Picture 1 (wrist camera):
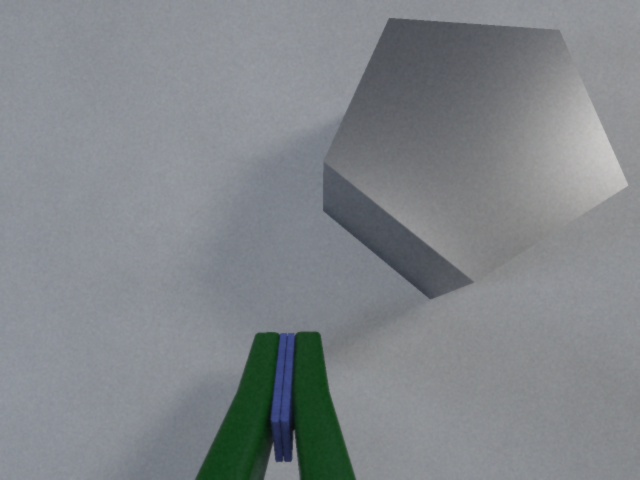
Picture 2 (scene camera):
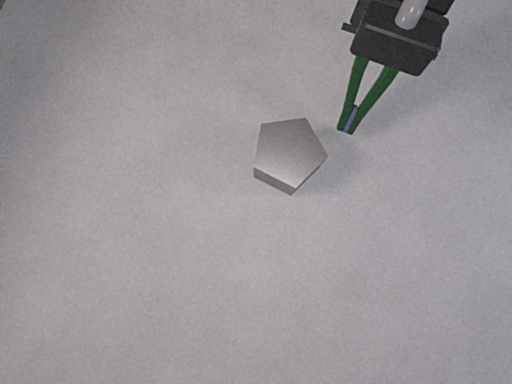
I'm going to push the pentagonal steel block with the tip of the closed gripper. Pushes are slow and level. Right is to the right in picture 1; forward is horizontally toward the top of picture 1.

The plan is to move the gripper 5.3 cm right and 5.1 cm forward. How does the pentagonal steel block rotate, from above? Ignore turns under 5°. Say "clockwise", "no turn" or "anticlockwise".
anticlockwise

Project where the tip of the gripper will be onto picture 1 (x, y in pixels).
(451, 192)
